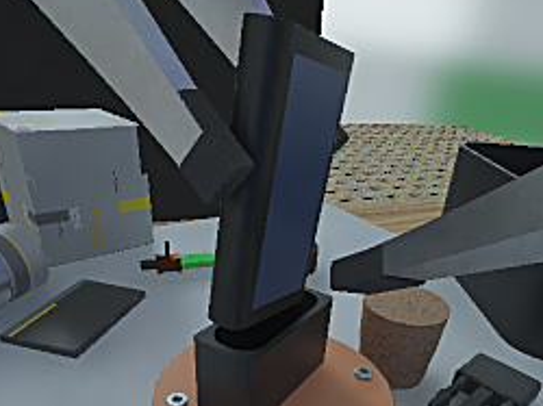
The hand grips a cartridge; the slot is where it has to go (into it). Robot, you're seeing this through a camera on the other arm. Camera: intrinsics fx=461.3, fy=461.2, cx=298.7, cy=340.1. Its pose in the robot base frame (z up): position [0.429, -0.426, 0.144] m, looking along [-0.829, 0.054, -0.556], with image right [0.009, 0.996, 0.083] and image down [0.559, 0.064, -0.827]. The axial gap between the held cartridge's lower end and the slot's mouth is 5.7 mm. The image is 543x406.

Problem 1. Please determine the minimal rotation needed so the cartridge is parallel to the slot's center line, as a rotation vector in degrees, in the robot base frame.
[7, 7, 0]
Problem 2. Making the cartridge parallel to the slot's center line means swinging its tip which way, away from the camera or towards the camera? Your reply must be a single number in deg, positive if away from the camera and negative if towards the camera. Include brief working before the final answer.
If it were straight, the cartridge would be seen about 60° from end-on
It's seen about 66° from end-on
Its rear end leans 66 - 60 = 6° away from the camera, so its tip points towards the camera
=> 6
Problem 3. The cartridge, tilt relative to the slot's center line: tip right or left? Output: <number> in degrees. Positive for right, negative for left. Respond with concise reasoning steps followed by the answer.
Tip at (259, 306)
50 mm back along its center line: (290, 126)
If it were straight, that would be at (266, 125)
The difference has a component of 24.0 px right
At about 4.09 px/mm, that's 24.0 / 4.09 = 5.9 mm
Its rear end leans asin(5.9 / 50) = 7° that way, so its tip points left
=> -7
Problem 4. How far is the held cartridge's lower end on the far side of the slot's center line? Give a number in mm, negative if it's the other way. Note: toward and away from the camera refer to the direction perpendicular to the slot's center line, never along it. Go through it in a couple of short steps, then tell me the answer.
Tip at (259, 306), slot at (269, 315)
Gap along the axis ≈ 5.7 mm
Pushed straight in, it lands at (258, 323)
Its miss has a component of 8.4 px towards the camera
Scale that way ≈ 1.68 px/mm
Offset = 8.4 / 1.68 = 5.0 mm
=> -5.0
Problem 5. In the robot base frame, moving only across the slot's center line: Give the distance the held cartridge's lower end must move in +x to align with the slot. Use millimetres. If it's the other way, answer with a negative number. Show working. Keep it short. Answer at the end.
Move right ≈ 3.4 mm, along [-0.03, 1.00, 0.00]
Move away from the camera ≈ 5.0 mm, along [-1.00, -0.03, 0.00]
x: 3.4 × -0.03 + 5.0 × -1.0 = -5.1 mm
=> -5.1
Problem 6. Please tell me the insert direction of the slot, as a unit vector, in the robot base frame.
[0.00, 0.00, -1.00]
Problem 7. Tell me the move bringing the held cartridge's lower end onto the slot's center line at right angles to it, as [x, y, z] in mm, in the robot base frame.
[-5.1, 3.3, 0.0]
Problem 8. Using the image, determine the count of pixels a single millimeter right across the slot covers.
3.2
